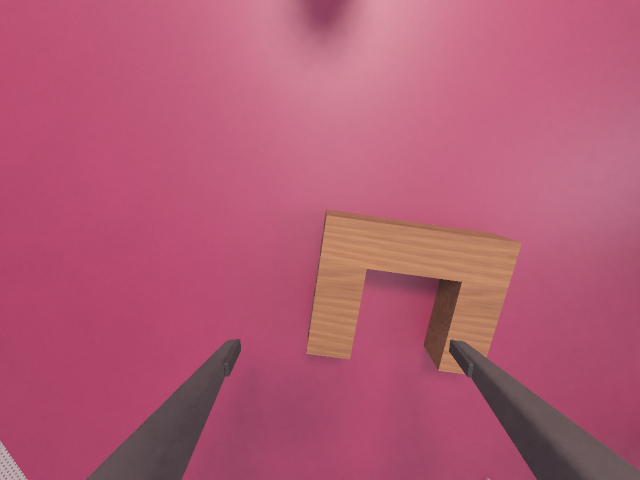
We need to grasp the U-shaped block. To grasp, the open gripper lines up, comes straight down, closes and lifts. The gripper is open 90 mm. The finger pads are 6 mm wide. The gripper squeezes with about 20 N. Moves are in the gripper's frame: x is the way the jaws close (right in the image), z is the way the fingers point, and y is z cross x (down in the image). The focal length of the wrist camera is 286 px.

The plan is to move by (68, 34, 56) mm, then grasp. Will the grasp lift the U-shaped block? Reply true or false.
true

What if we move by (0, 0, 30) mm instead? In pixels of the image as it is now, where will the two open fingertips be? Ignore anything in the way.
(256, 312) and (424, 312)

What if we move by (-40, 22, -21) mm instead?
(125, 427) and (362, 428)
